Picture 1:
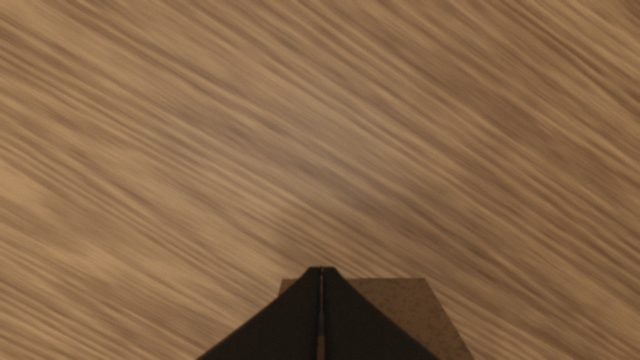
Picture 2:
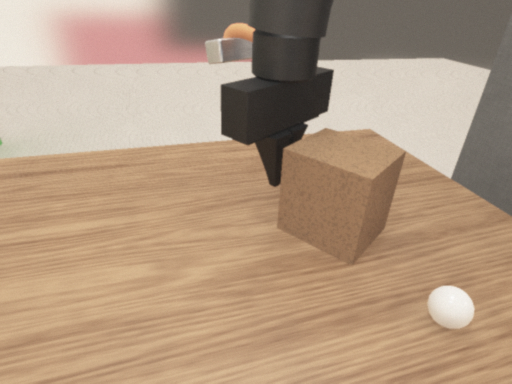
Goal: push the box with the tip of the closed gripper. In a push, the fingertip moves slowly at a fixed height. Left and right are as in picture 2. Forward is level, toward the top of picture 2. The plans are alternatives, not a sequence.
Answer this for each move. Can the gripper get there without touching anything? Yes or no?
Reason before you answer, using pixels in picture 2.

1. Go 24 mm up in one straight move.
Path of the gripper's tip: (275, 184) to (276, 166)
Height above the table: 37 mm to 62 mm
Nothing is in the way.
Answer: Yes

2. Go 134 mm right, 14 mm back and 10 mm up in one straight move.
Path of the gripper's tip: (275, 184) to (394, 187)
Height above the table: 37 mm to 47 mm
After 9 mm, a finger hits the box at (311, 135).
Answer: No

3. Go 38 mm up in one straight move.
Path of the gripper's tip: (275, 184) to (277, 155)
Height above the table: 37 mm to 75 mm
Nothing is in the way.
Answer: Yes
